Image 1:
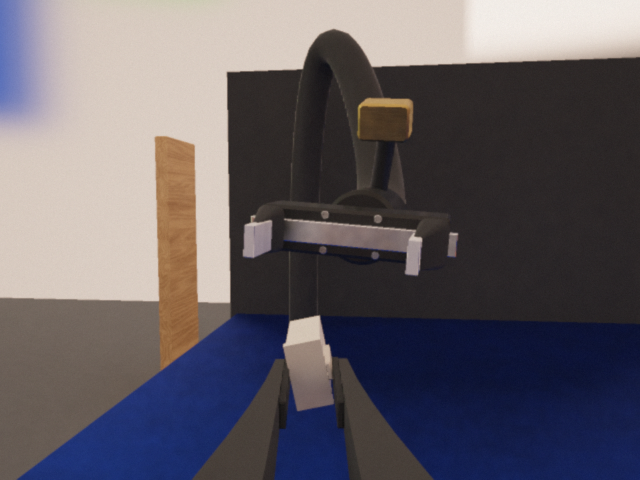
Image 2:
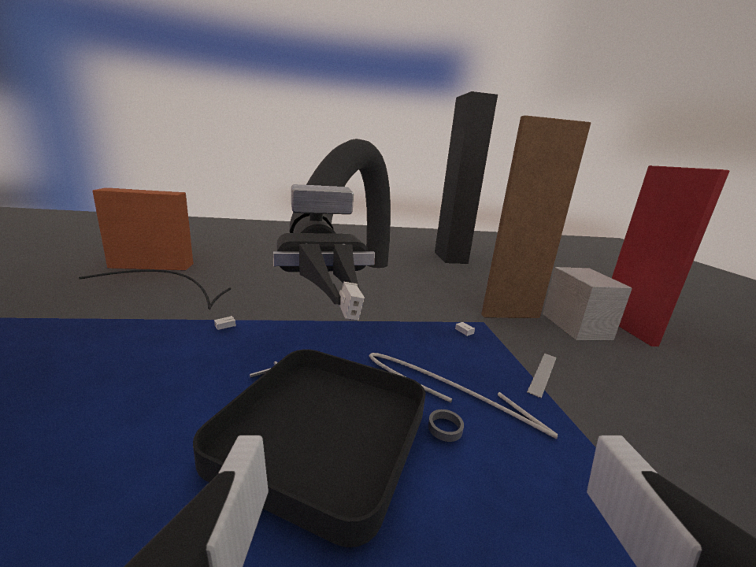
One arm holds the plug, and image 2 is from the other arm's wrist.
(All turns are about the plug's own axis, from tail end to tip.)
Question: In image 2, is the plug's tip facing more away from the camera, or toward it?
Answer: Toward
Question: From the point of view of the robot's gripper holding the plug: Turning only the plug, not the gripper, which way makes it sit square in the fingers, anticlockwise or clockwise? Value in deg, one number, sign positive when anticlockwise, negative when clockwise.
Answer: -11
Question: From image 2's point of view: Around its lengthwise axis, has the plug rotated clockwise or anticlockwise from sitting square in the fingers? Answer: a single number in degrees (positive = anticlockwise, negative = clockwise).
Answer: -11
